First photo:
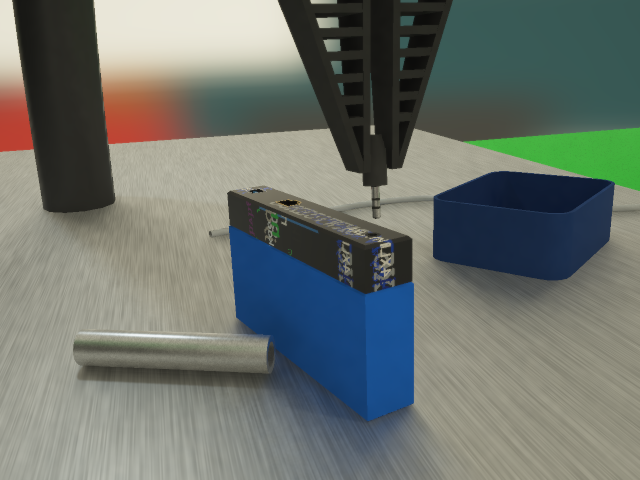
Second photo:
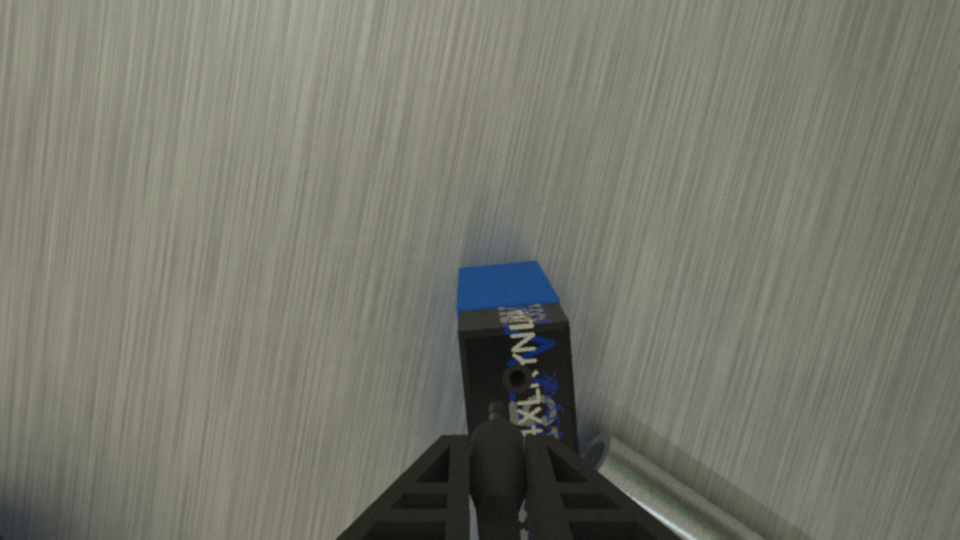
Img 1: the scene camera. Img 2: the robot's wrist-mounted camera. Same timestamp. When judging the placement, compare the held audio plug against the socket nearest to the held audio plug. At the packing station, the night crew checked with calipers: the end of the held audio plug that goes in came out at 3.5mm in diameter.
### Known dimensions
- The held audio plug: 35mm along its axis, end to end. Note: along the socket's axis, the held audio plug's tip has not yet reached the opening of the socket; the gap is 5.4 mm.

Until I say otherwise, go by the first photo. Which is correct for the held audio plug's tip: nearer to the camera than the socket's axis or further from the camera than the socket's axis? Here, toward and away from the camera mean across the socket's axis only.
Further

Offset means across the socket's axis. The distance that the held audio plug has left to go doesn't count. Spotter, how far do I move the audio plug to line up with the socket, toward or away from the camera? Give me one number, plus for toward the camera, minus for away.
+6 mm

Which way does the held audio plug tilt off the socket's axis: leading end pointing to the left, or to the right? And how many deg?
Right, 2 degrees

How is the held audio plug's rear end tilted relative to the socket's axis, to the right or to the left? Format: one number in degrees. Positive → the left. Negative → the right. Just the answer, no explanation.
2

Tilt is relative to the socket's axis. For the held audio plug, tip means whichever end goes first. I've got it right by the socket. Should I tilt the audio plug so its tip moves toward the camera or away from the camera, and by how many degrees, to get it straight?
Tip away from the camera, 7°

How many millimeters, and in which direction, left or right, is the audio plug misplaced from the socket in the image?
2 mm, right

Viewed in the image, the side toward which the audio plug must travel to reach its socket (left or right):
Left

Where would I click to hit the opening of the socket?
x=372, y=234

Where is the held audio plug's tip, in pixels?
x=376, y=218

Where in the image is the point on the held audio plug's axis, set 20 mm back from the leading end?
x=374, y=170

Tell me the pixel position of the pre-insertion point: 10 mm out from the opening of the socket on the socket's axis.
x=372, y=211

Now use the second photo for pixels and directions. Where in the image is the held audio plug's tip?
x=497, y=407

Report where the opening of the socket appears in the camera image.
x=517, y=378

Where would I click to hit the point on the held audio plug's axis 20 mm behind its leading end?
x=497, y=460

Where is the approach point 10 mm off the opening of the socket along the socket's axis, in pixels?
x=520, y=394

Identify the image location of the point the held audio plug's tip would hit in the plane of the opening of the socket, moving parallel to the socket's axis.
x=496, y=397

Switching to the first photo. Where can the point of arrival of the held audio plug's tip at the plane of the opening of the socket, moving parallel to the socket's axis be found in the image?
x=376, y=230
